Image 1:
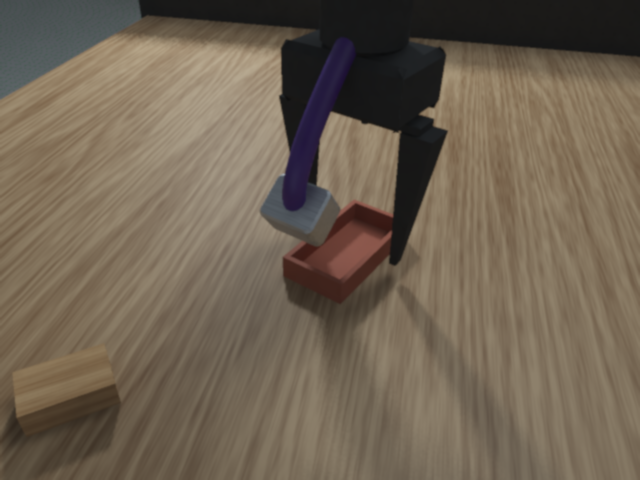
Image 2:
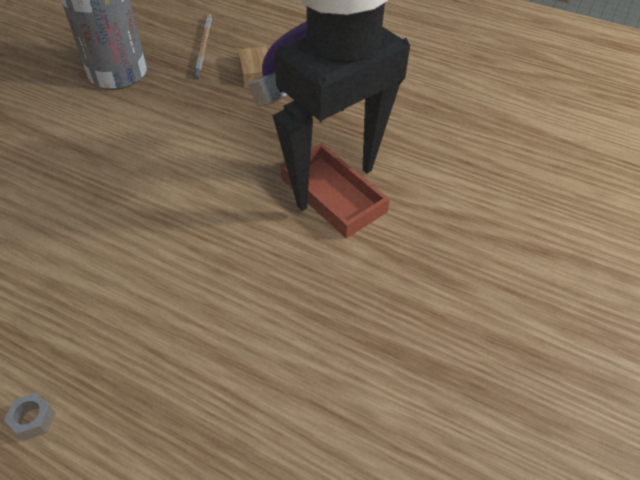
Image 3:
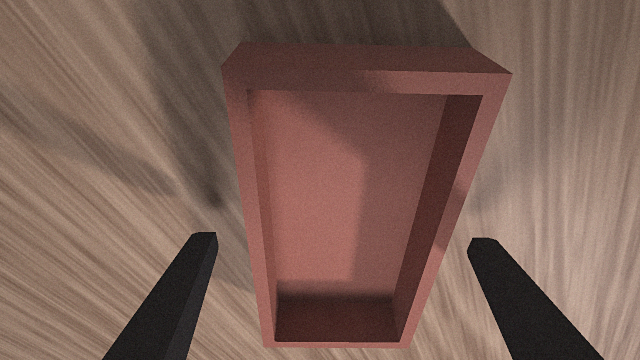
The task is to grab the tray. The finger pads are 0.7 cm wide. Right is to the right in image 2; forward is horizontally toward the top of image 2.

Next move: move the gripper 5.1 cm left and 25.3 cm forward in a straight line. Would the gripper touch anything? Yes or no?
Yes
